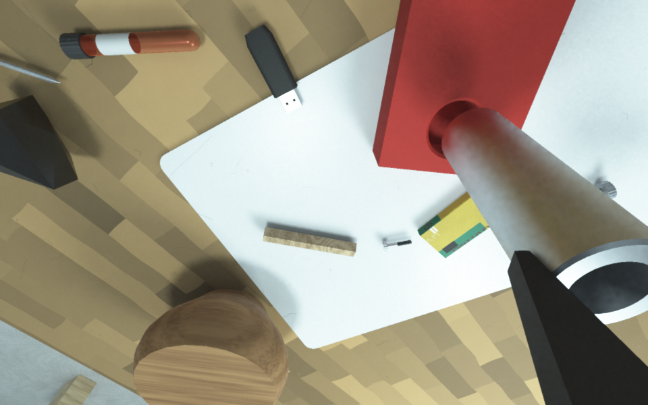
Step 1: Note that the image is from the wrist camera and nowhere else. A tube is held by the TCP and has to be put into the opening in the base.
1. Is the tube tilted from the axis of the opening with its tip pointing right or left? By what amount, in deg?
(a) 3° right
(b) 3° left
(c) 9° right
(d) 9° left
a
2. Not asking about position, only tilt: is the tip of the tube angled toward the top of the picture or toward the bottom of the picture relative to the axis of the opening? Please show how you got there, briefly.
Tip at x=473, y=138
50 mm back along its center line: x=515, y=185
If it were straight, that would be at x=525, y=175
The difference has a component of 11.1 px toward the bottom of the picture
At about 2.37 px/mm, that's 11.1 / 2.37 = 4.7 mm
Its rear end leans asin(4.7 / 50) = 5° that way, so its tip points toward the top of the picture
Answer: up
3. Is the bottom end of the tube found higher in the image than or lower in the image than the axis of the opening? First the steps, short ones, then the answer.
Tip at x=473, y=138, opening at x=457, y=130
Gap along the axis ≈ 21.5 mm
Pushed straight in, it lands at x=459, y=128
Its miss has a component of 1.9 px toward the top of the picture
Scale that way ≈ 1.67 px/mm
Offset = 1.9 / 1.67 = 1.1 mm
Answer: higher
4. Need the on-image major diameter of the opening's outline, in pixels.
62
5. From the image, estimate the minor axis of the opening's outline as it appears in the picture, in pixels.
50
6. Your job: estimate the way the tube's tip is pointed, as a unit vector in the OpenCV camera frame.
[0.05, -0.57, 0.82]
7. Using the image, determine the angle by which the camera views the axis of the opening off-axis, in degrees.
27
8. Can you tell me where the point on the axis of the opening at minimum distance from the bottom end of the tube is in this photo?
x=471, y=140
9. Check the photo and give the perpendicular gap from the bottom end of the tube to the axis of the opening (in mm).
1.4
